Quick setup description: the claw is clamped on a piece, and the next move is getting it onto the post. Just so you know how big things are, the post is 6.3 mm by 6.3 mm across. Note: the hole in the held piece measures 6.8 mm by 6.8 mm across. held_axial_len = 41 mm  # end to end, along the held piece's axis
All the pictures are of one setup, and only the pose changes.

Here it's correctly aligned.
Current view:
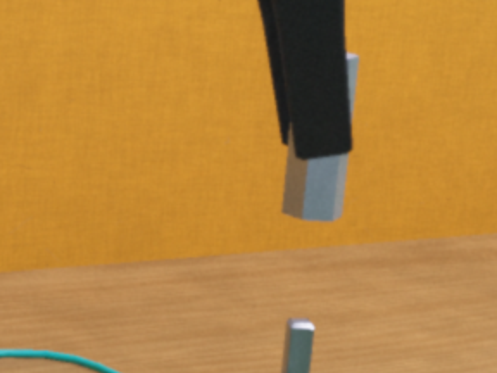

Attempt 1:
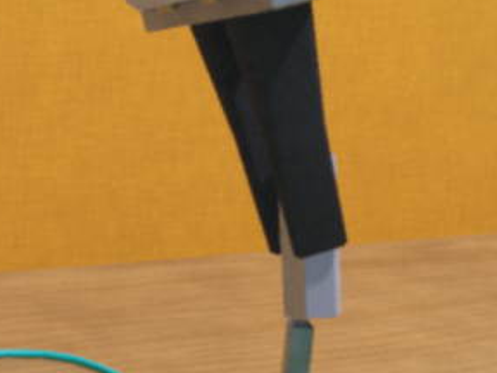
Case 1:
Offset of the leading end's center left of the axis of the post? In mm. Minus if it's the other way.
-3.0
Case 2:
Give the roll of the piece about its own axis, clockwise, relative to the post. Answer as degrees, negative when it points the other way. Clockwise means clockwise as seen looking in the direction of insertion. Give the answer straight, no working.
-6
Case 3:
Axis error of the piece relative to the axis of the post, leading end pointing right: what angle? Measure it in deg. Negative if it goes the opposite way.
8
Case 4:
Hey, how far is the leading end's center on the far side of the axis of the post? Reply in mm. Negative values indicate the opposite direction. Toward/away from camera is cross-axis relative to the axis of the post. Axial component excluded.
-1.6
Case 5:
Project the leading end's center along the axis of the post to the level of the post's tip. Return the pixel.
(312, 323)
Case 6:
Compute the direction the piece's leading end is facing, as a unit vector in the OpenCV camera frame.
[0.02, 0.99, 0.16]
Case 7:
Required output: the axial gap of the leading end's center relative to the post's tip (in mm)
2.1

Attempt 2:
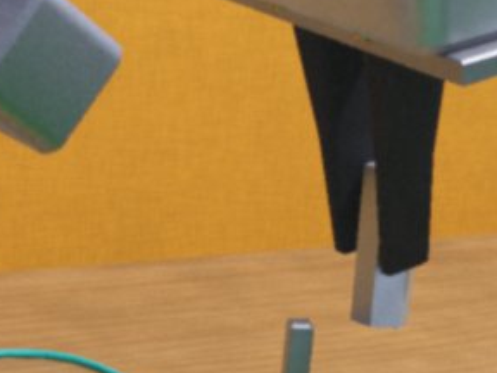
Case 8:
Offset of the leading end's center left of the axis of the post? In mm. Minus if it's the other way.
-20.3
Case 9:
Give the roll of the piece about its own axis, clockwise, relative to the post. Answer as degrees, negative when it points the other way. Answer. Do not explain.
1
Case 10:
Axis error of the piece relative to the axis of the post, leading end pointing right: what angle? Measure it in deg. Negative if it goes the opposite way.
1
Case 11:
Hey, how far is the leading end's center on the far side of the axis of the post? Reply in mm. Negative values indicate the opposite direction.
5.2
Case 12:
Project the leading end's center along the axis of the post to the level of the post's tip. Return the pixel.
(378, 324)
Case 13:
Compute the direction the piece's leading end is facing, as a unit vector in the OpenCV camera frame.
[-0.12, 0.96, 0.25]
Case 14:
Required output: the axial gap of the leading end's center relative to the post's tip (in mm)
0.6

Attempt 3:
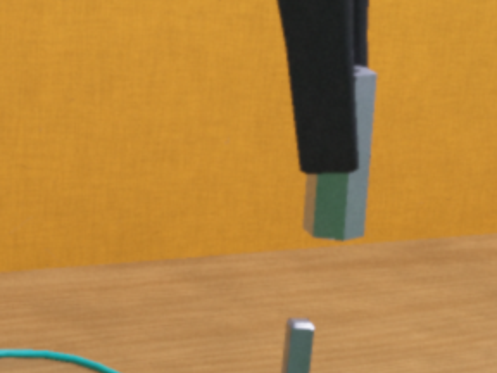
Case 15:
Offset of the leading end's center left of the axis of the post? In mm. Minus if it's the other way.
-5.9
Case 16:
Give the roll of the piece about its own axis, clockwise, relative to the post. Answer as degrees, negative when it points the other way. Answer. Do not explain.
23
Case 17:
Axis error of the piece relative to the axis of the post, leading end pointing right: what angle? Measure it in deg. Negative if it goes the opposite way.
2
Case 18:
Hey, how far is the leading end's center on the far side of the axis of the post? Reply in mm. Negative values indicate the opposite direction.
-7.2
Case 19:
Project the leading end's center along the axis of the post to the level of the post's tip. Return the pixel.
(322, 330)
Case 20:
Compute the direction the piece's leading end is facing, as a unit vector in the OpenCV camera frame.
[-0.11, 0.93, 0.35]
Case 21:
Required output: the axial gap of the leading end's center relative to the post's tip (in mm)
25.7

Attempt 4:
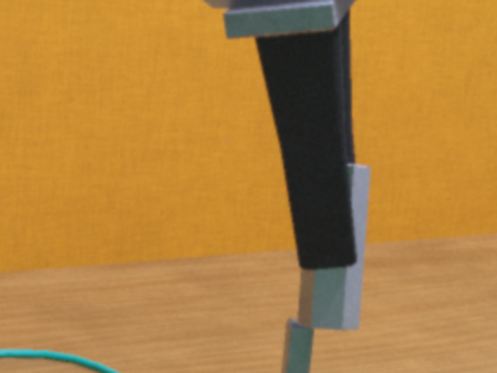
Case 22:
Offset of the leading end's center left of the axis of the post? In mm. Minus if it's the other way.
-7.1
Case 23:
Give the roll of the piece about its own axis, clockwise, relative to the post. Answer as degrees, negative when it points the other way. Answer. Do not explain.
17
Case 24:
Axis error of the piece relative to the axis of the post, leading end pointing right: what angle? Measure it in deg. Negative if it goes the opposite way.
2
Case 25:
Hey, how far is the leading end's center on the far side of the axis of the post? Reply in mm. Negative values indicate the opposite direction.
-9.6
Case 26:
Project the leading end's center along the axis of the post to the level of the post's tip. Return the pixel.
(327, 334)
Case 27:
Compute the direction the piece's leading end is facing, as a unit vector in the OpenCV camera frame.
[-0.09, 0.98, 0.16]
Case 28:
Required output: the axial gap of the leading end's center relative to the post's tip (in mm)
1.9

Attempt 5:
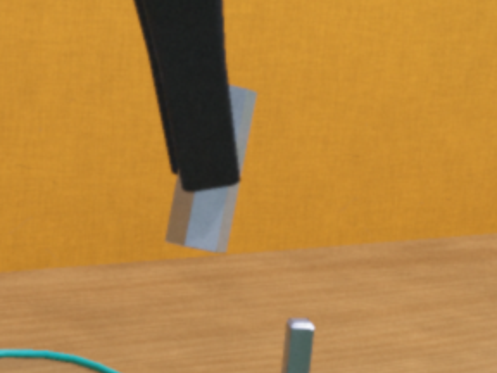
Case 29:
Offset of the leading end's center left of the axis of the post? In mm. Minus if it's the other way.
28.2
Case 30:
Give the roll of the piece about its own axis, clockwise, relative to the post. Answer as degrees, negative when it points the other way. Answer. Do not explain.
1
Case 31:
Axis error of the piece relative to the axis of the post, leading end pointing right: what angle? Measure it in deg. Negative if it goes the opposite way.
-6
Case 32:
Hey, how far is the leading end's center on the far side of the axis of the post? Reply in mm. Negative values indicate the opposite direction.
-4.6
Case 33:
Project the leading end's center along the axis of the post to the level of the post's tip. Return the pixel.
(189, 314)
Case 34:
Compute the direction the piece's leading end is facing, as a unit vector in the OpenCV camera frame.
[-0.21, 0.97, 0.10]
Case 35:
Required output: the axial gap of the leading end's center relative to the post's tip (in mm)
17.5
